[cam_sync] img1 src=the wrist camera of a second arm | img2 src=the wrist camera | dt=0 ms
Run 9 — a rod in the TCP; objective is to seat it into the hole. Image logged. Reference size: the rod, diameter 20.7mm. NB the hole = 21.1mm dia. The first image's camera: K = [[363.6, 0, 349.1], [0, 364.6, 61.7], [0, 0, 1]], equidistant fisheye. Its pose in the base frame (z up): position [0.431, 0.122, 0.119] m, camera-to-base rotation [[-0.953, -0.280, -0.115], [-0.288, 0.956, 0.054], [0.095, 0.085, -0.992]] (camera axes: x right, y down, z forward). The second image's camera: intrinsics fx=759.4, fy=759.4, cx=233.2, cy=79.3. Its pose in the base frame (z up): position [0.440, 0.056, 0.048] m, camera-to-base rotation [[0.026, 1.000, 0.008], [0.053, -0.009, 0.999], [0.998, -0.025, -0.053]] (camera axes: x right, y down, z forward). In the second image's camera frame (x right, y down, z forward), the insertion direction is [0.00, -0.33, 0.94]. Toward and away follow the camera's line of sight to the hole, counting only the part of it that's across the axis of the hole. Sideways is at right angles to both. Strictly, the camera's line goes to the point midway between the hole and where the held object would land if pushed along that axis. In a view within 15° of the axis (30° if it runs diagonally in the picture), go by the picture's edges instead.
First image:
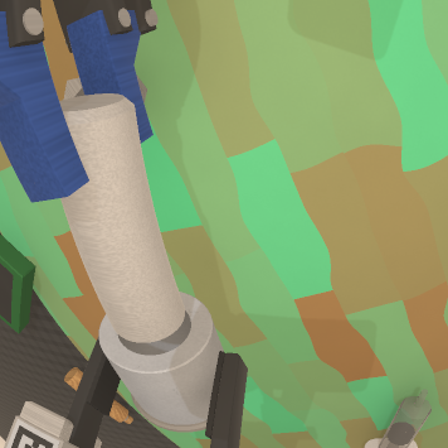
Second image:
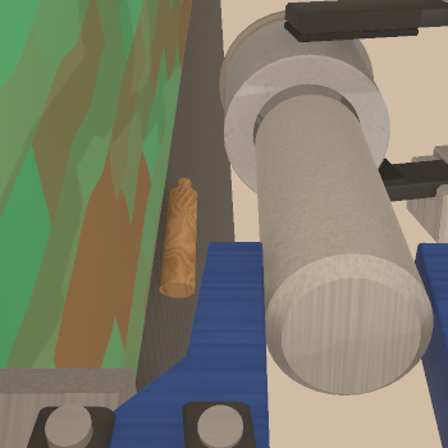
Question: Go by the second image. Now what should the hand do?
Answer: It's lined up and straight, so push it straight in.
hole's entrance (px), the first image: [153, 326]
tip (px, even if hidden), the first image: [149, 319]
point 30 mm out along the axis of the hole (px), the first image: [117, 235]
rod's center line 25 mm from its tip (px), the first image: [120, 243]
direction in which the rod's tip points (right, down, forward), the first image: [0.03, 0.99, 0.12]
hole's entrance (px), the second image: [307, 134]
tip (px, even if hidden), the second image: [308, 141]
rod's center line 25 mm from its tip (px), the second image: [322, 204]
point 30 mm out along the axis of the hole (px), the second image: [323, 210]
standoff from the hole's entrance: 3 mm
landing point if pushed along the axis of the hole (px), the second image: [307, 135]
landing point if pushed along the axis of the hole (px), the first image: [153, 326]
